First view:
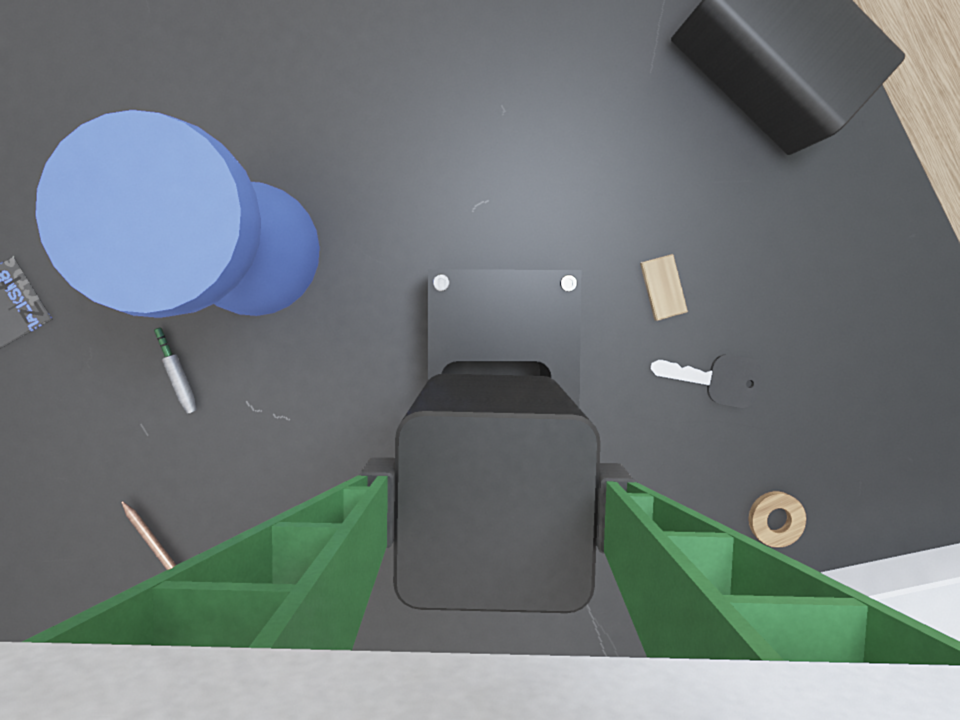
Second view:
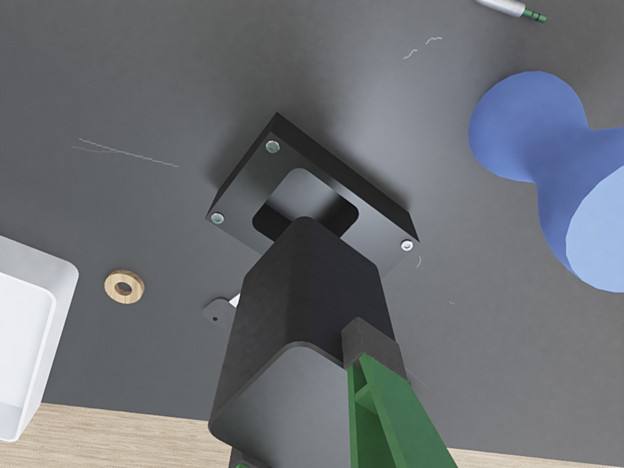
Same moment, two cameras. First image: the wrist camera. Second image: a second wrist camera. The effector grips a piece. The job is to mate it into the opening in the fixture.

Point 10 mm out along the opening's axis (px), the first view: [498, 420]
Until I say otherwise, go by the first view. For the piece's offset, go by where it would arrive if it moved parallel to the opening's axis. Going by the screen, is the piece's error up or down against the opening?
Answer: The error is up on the screen.
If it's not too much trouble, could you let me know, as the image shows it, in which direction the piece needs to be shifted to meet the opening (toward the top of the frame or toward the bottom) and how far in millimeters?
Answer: Toward the bottom of the frame, 0.7 mm
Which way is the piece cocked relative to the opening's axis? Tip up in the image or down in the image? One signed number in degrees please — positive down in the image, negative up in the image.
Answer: -1
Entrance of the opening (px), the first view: [496, 416]
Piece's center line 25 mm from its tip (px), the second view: [310, 311]
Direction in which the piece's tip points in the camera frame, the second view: [0.00, -0.46, 0.89]
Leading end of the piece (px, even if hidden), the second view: [310, 276]
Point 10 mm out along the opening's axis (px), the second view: [304, 227]
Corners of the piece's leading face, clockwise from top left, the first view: [427, 375], [558, 378], [554, 507], [425, 504]
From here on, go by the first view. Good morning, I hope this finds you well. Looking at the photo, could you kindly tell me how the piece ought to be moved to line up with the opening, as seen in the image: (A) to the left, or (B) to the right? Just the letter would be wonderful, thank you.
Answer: B
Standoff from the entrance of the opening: 61.4 mm
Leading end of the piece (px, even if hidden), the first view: [491, 442]
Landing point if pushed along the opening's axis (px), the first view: [481, 414]
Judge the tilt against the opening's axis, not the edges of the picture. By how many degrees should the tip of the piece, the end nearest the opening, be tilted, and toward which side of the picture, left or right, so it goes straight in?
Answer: 3° to the left
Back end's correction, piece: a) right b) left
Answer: a
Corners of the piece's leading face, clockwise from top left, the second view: [302, 212], [381, 270], [317, 331], [241, 282]
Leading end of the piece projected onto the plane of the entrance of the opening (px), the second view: [312, 211]
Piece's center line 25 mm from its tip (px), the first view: [492, 459]
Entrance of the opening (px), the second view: [305, 218]
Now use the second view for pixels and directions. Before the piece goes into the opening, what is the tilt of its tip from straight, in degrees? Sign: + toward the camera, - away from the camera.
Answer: -3°
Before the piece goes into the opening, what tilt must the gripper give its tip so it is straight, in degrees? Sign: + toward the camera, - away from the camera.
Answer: +3°
